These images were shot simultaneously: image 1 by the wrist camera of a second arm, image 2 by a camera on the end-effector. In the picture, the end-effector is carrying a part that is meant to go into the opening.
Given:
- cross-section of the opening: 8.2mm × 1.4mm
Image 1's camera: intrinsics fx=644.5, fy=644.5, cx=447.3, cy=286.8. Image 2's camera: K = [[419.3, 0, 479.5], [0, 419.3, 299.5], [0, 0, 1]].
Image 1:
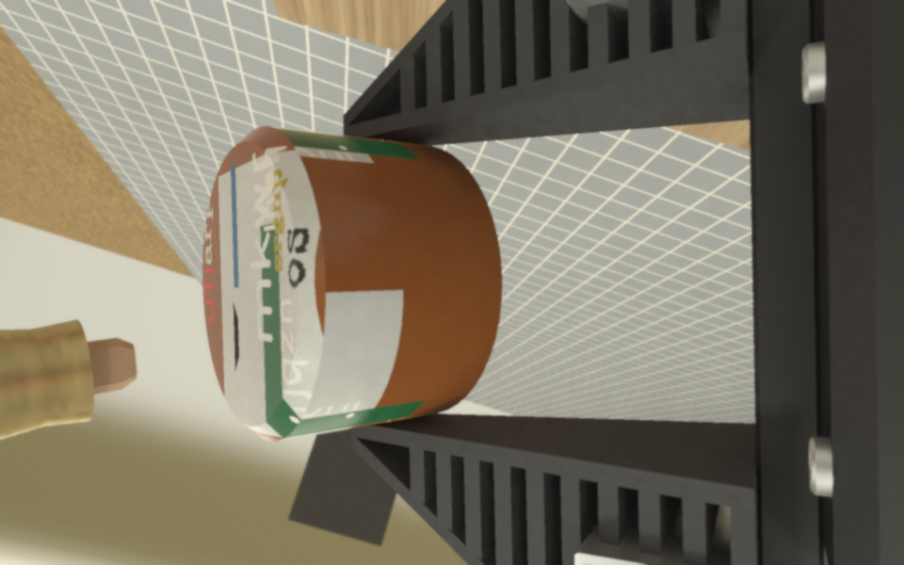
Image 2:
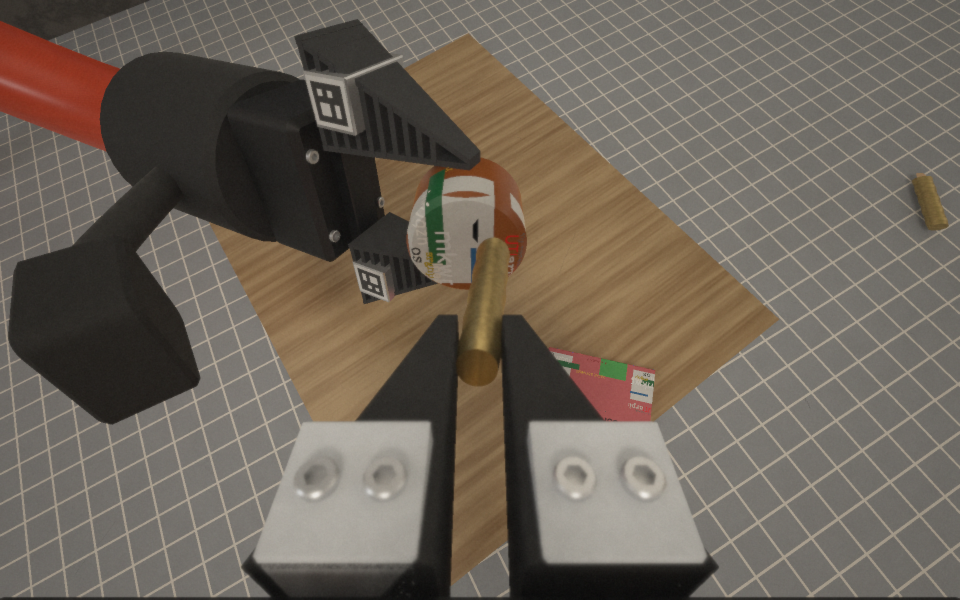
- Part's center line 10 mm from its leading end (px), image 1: (44, 376)
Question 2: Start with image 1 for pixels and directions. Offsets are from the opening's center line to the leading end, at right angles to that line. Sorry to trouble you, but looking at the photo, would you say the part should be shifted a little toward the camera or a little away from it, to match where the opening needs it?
toward
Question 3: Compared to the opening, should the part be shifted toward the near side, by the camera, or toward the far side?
Toward the near side, 6.0 mm.
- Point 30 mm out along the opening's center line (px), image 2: (474, 295)
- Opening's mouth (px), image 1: (236, 337)
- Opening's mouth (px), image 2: (475, 231)
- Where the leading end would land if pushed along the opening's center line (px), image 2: (493, 224)
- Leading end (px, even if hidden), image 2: (494, 245)
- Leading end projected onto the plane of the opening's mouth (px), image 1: (223, 353)
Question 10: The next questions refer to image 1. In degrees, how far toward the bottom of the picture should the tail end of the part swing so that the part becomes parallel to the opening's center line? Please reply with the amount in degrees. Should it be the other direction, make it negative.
-5
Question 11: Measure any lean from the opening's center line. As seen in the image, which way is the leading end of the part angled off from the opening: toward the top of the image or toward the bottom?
top
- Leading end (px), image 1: (135, 361)
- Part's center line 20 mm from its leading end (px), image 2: (488, 286)
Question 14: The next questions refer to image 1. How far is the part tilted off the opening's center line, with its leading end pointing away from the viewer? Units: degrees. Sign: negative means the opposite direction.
6
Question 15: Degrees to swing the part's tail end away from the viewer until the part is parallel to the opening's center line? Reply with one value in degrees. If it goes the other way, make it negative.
6
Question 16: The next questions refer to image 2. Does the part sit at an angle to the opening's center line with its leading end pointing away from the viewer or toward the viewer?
Away
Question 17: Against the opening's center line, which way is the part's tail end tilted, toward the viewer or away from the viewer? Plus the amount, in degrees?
4° toward
